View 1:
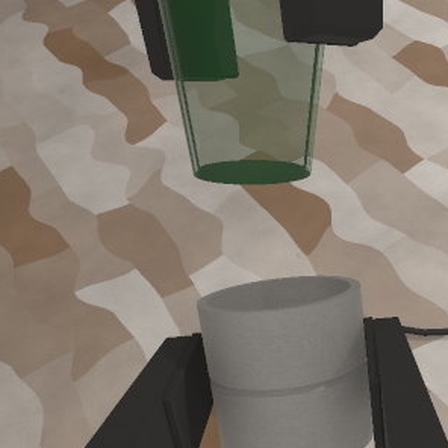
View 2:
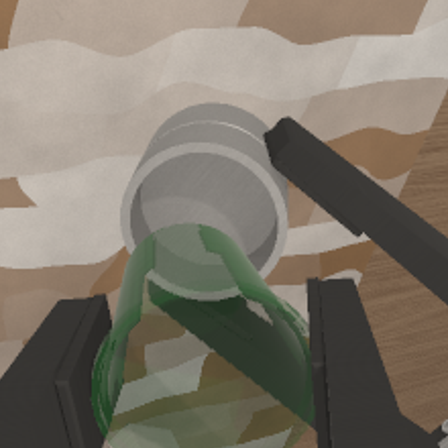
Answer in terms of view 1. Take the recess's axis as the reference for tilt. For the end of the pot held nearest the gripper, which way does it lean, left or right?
right

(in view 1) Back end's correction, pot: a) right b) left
b

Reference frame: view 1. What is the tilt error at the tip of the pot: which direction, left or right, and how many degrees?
Left, 5°

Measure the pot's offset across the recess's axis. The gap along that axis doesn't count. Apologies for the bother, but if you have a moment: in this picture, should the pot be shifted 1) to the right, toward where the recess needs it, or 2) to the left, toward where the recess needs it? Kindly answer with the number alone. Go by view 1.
1

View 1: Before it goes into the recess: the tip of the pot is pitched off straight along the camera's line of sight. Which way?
Away from the lens
